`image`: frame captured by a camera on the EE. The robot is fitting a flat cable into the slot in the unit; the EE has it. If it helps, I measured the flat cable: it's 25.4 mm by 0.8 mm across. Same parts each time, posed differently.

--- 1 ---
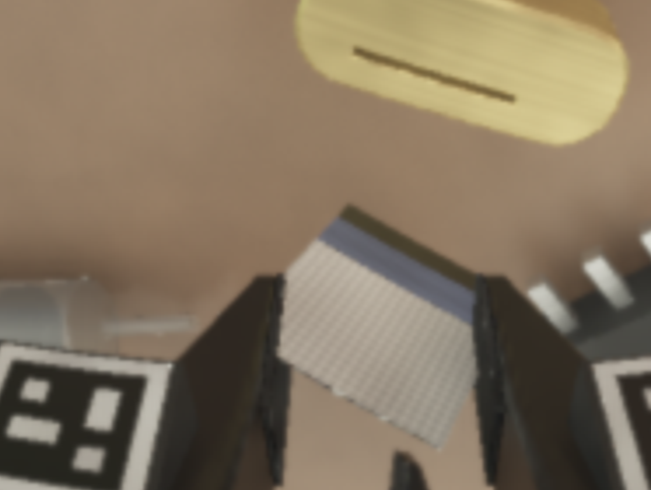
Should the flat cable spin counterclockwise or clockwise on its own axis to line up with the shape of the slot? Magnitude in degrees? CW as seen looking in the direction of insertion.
3° counterclockwise
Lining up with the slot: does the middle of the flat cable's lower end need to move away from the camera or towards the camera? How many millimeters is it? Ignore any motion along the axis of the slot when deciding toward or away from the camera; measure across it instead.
13.1 mm towards
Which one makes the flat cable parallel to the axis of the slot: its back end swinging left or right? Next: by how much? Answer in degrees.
18° right
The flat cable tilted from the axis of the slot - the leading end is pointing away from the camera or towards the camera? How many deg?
8° away
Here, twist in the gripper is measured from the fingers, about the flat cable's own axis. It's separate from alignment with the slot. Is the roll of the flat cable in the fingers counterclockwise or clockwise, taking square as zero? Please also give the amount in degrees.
22° clockwise
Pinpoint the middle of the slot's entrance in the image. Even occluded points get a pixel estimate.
(435, 77)
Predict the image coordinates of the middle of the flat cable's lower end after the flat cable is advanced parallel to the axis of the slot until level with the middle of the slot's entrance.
(433, 148)

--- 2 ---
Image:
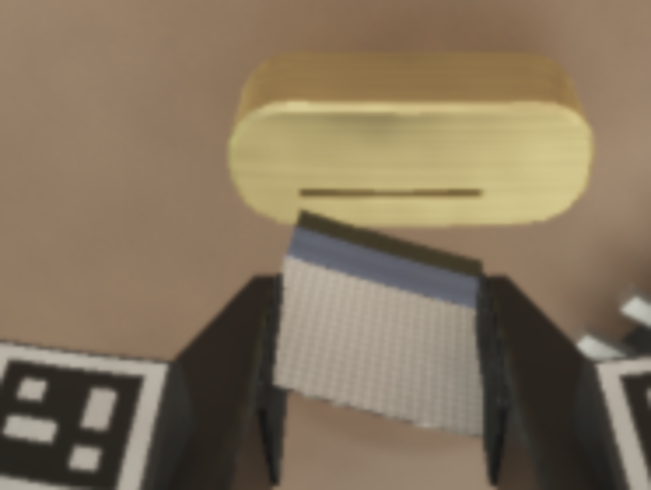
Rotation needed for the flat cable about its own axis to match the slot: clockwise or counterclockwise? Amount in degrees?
17° counterclockwise
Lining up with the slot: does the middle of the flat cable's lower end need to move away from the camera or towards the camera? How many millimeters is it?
0.1 mm away
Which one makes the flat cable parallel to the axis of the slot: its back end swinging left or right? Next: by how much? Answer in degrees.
6° right
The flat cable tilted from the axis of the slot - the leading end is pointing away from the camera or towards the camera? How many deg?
2° away
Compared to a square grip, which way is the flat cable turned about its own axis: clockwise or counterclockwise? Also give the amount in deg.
17° clockwise
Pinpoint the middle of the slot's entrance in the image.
(390, 195)
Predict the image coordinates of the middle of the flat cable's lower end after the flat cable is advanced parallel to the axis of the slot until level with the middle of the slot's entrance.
(390, 194)

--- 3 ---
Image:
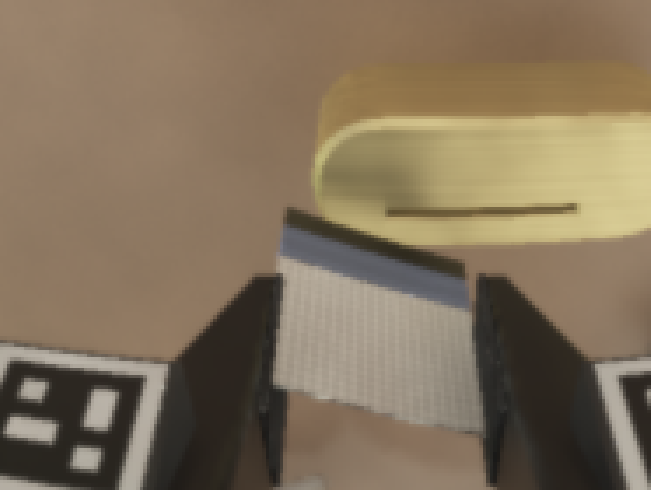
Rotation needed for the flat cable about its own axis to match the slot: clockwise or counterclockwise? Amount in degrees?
22° counterclockwise
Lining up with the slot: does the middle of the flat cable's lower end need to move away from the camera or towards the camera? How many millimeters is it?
0.3 mm towards
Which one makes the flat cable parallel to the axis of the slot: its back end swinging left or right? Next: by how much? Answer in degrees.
0°
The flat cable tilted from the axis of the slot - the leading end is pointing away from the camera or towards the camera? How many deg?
2° away
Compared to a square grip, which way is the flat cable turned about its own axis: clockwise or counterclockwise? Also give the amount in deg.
22° clockwise
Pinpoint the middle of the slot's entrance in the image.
(483, 212)
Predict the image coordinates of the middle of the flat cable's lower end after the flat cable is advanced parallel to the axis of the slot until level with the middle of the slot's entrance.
(376, 223)

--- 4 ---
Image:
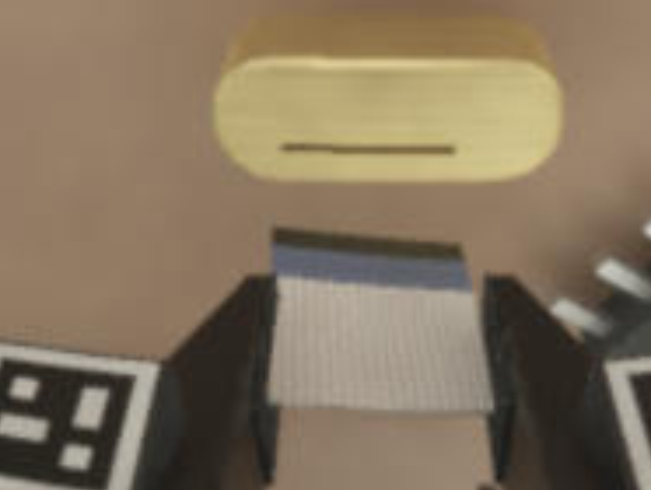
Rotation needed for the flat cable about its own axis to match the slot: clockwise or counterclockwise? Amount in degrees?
10° counterclockwise
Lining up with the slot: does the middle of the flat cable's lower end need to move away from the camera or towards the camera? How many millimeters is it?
2.4 mm towards
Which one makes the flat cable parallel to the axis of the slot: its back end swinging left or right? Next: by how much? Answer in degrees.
4° left
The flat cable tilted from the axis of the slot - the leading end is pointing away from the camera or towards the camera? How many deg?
3° away
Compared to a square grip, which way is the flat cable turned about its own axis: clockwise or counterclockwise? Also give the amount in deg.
10° clockwise
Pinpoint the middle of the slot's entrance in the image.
(368, 150)
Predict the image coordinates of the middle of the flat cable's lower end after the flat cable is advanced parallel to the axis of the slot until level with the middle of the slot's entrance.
(368, 163)

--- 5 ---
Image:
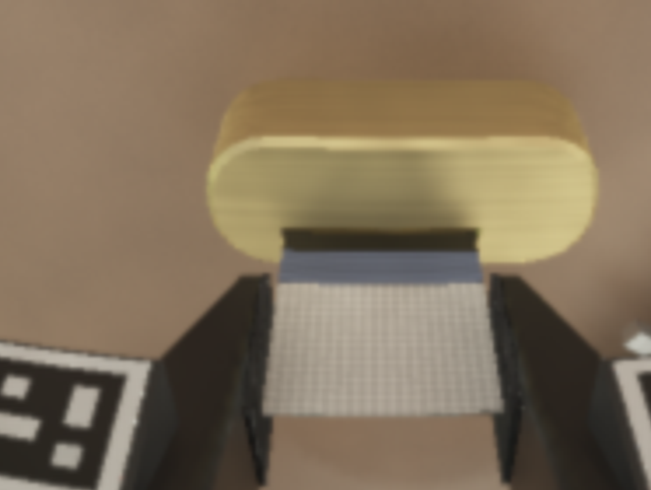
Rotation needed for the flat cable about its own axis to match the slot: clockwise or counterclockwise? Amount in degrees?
0°
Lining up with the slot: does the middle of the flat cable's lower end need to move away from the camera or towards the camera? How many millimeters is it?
0.0 mm
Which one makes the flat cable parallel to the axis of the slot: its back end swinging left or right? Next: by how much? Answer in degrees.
0°
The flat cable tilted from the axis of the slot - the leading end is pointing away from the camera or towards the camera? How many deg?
0°
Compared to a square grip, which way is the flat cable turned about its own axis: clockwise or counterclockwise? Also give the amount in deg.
0°
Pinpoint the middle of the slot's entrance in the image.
(380, 234)
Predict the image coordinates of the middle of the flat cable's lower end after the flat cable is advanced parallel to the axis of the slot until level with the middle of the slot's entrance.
(380, 234)

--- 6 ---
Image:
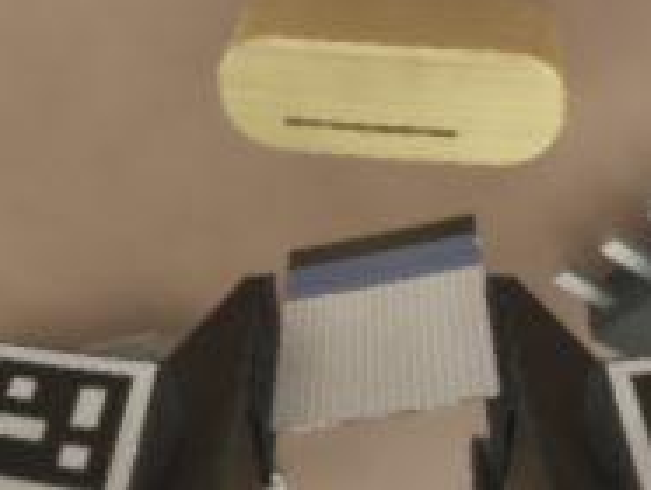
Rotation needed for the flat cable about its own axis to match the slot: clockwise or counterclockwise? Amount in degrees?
16° clockwise
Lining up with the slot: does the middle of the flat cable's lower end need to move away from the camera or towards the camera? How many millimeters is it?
0.9 mm towards
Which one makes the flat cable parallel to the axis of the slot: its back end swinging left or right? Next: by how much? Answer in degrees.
5° left
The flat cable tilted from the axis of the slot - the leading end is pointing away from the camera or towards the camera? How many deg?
9° away
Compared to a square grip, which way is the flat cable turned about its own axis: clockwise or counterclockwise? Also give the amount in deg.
16° counterclockwise
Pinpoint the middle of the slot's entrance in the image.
(368, 128)
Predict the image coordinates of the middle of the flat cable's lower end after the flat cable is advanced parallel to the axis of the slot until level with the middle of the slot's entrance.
(395, 137)

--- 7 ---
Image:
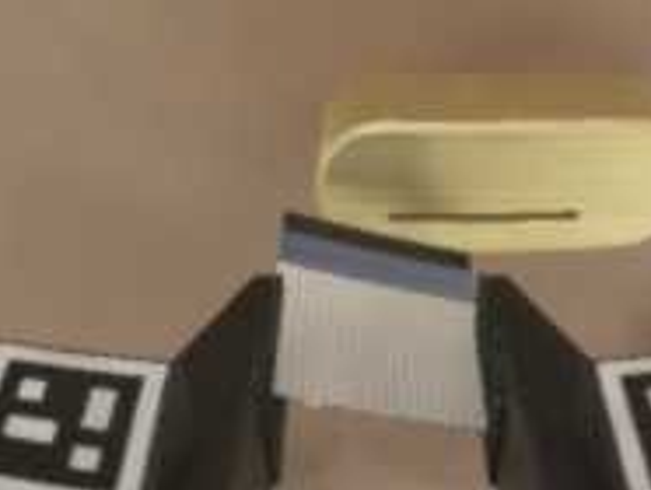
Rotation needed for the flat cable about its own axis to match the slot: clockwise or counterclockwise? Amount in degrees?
17° counterclockwise
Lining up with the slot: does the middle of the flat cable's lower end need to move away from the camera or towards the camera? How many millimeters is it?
1.1 mm away
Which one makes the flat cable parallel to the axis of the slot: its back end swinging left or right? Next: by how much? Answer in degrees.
1° left
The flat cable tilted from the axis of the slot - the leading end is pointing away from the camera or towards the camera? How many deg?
3° towards
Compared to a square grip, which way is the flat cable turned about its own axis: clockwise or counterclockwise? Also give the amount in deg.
17° clockwise
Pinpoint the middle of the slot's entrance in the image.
(484, 219)
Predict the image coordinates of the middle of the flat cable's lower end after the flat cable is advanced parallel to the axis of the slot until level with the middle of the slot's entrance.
(378, 219)

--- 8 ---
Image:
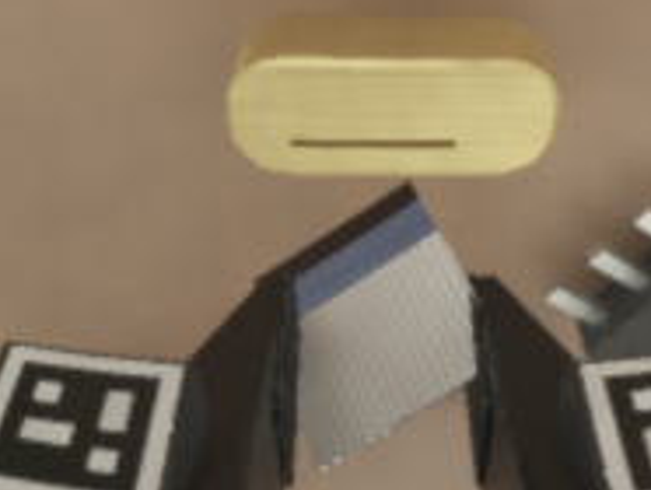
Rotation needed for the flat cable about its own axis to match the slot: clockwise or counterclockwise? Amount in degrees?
31° clockwise
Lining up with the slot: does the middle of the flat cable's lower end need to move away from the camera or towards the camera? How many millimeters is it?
2.6 mm away
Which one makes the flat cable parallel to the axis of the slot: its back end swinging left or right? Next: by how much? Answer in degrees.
18° left
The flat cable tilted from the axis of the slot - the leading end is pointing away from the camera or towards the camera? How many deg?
3° towards
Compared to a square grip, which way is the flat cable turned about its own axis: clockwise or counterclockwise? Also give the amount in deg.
31° counterclockwise
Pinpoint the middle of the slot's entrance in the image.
(373, 145)
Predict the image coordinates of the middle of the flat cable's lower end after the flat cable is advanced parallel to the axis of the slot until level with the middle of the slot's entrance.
(338, 130)
